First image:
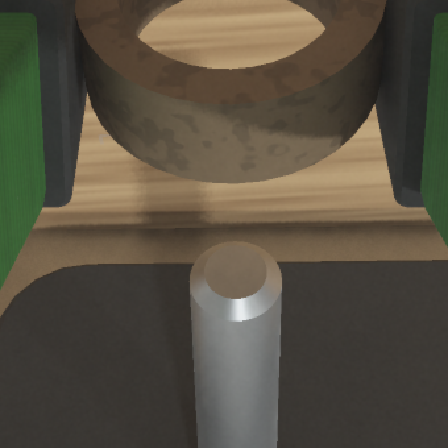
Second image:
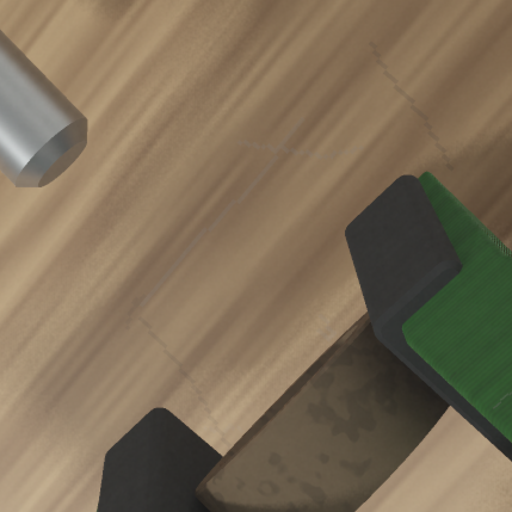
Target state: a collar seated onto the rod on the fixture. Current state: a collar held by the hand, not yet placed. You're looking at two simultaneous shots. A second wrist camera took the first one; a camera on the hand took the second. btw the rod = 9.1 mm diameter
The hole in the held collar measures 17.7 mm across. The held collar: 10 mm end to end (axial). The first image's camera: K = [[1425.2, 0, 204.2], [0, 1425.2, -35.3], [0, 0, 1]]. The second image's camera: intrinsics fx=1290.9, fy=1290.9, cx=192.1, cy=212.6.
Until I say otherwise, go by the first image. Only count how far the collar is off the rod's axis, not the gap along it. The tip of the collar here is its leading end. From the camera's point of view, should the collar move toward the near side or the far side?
Toward the near side.
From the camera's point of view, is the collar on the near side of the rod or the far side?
The far side.
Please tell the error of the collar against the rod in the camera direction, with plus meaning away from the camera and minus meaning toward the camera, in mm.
+0.6 mm
